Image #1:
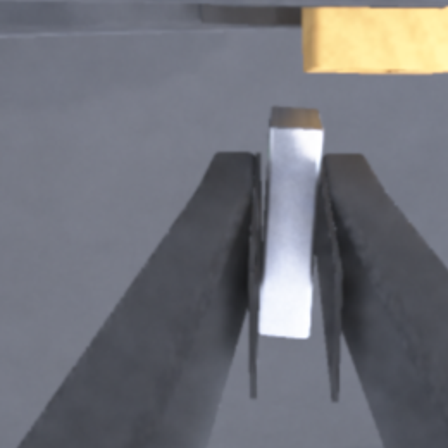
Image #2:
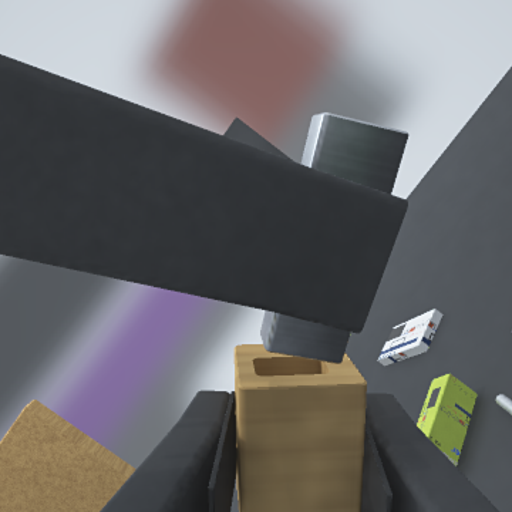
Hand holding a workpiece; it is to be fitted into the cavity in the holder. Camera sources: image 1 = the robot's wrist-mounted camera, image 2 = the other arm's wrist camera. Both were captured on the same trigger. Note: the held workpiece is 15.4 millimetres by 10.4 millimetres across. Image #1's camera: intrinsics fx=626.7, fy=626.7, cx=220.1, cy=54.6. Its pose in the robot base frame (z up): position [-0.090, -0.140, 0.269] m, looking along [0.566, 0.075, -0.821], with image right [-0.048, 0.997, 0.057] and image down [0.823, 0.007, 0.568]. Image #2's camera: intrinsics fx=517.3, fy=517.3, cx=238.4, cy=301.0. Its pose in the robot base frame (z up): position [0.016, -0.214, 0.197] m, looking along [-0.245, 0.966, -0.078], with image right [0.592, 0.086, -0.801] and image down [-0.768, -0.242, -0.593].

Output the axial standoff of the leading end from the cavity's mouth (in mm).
9.2 mm
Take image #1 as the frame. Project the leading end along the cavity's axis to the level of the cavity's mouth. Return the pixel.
[295, 70]
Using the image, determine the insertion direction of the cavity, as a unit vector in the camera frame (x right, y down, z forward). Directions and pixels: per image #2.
[0.02, 0.97, 0.24]
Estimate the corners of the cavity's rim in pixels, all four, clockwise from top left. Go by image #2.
[252, 358], [320, 355], [331, 373], [255, 376]
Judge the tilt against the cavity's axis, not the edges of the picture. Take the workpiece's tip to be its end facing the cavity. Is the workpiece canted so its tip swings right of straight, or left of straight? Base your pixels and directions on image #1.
Right
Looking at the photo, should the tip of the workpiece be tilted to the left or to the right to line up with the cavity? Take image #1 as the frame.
To the left.
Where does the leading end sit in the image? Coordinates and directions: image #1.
[295, 116]
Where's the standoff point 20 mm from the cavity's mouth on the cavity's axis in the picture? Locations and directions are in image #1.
[369, 172]
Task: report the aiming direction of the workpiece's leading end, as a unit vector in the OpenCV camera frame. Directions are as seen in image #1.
[0.04, -0.98, -0.18]
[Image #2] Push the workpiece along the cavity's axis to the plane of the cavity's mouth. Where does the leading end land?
[298, 391]
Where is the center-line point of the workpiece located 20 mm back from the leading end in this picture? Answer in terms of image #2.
[325, 251]
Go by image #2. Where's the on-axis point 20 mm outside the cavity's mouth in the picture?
[290, 280]
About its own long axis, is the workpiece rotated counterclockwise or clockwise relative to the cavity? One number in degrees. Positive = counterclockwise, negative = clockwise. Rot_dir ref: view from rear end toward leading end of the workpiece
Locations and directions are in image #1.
2
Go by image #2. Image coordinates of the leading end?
[299, 348]
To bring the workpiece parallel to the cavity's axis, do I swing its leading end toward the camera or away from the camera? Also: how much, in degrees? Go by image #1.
Away, 13°
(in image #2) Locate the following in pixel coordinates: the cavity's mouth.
[290, 365]
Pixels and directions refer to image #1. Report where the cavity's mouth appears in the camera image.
[368, 71]
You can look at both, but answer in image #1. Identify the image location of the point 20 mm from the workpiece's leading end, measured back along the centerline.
[289, 211]
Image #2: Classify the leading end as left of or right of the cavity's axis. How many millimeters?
Right, 1.9 mm
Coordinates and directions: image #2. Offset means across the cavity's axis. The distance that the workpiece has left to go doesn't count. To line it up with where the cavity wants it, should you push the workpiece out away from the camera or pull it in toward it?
Push out
